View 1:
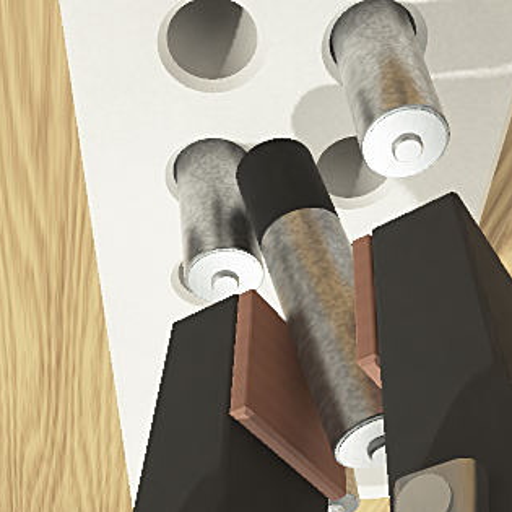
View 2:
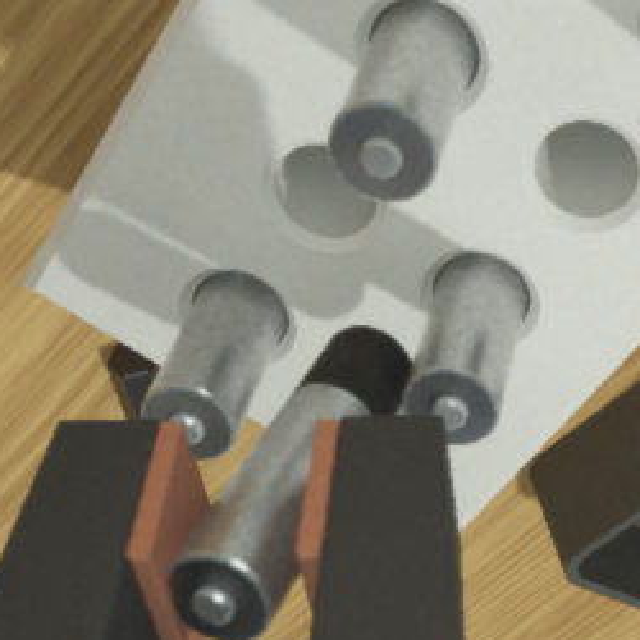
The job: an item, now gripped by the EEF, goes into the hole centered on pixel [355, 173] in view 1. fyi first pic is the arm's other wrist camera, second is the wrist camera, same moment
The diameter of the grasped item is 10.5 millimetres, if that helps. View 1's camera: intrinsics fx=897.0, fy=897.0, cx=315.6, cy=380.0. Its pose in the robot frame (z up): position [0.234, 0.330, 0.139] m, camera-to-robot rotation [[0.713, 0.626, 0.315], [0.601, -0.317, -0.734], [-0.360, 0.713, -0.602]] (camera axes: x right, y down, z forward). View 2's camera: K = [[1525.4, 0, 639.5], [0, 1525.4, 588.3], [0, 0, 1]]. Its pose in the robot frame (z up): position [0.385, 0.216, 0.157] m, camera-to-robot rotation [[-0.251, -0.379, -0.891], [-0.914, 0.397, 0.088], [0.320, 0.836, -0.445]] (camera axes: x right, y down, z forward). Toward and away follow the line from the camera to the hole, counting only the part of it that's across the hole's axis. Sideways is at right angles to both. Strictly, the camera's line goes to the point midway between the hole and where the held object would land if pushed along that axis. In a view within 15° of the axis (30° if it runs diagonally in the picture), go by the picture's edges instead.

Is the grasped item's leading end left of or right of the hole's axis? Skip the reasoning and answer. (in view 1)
Left

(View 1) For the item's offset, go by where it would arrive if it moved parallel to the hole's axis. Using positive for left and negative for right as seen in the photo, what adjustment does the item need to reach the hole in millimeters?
-11 mm

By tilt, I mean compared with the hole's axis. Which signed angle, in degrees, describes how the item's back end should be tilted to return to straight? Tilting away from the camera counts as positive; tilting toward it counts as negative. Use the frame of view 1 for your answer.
-3°

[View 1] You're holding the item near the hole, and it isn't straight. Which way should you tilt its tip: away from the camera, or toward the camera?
away

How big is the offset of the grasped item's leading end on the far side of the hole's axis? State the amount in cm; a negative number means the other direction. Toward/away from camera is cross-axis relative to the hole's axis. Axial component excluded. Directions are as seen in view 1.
-1.2

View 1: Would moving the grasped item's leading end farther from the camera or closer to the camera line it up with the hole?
Farther

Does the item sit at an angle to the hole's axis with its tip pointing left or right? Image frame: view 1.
Left

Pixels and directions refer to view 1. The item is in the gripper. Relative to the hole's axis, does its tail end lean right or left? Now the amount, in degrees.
Right, 8°
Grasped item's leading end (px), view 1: (274, 168)
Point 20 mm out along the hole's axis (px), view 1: (379, 269)
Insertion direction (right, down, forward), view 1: [-0.14, -0.78, 0.60]
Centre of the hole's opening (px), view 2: (323, 197)
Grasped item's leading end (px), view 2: (370, 365)
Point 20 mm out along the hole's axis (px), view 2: (278, 297)
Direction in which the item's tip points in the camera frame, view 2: [0.18, -0.60, 0.78]
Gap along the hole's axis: 1.0 cm
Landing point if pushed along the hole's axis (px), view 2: (387, 317)
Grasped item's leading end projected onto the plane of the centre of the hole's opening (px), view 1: (266, 123)
